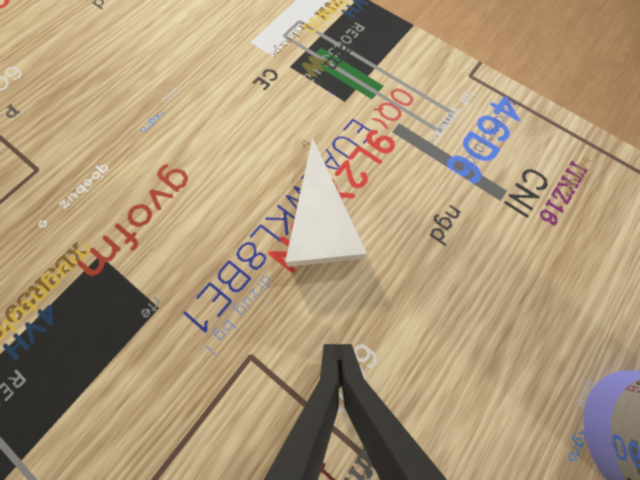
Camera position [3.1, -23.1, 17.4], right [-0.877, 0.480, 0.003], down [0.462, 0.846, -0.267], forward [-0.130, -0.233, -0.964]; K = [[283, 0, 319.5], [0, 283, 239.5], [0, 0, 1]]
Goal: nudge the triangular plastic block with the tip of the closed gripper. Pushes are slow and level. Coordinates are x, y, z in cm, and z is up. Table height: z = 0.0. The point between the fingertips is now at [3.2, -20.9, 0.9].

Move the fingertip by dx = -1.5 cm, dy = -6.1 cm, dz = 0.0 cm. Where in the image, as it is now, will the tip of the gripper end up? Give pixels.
[308, 248]

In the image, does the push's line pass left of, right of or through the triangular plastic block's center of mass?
Left of it

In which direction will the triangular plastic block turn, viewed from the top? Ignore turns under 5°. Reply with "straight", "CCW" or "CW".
CW
